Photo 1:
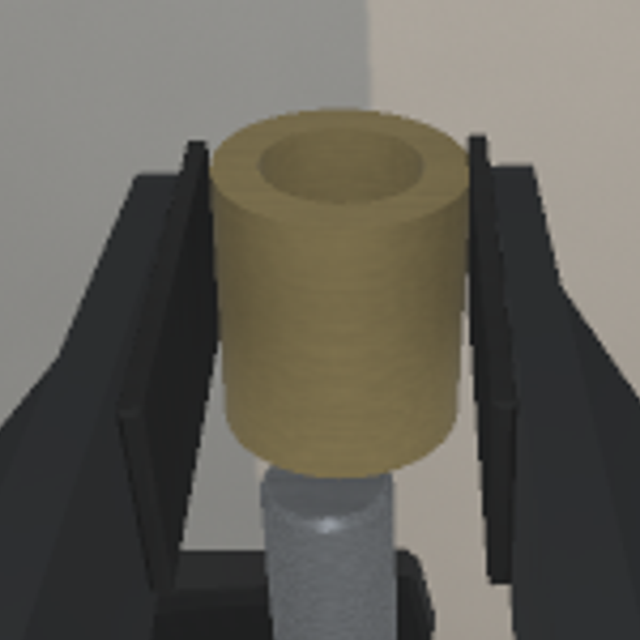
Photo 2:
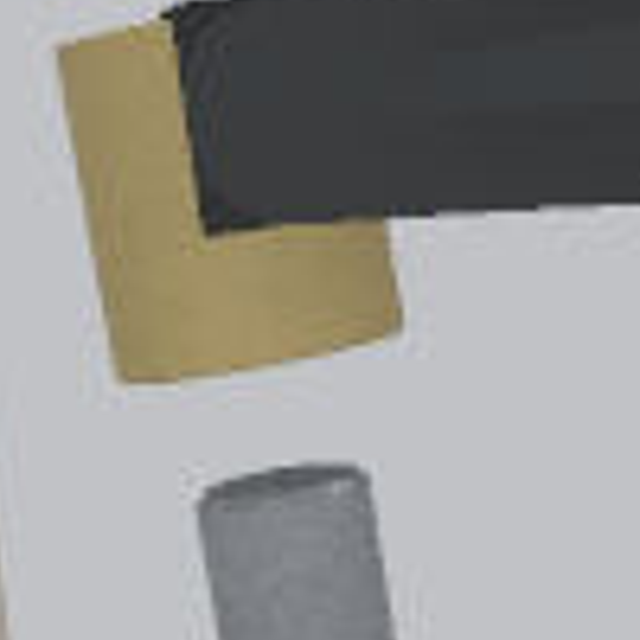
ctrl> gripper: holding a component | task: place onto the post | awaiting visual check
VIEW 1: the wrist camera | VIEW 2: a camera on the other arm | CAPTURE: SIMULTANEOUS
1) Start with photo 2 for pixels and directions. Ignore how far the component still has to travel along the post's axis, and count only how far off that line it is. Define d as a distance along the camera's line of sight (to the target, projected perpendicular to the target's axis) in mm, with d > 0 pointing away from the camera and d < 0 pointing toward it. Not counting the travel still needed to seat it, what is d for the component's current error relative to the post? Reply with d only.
1
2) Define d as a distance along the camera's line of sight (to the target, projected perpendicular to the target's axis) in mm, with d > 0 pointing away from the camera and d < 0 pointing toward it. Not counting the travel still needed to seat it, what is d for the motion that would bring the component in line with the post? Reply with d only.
-1
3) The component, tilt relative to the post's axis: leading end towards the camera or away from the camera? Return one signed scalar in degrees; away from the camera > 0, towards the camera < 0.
-2
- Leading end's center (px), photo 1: (342, 406)
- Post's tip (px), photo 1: (326, 479)
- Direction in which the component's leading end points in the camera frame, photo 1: [-0.03, 0.83, 0.56]
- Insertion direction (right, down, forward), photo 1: [0.00, 0.81, 0.58]
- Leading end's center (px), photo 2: (261, 356)
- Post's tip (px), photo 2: (280, 480)
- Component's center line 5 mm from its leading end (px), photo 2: (245, 270)
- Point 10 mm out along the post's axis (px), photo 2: (253, 307)
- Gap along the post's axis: 7 mm
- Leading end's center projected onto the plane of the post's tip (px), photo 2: (280, 476)
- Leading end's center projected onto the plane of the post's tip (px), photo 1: (345, 479)
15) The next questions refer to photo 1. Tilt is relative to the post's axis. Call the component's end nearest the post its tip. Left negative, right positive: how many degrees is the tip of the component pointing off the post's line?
-2°
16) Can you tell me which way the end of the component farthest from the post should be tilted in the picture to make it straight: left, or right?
Left
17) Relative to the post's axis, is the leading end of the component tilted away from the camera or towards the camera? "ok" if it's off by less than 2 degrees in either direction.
ok
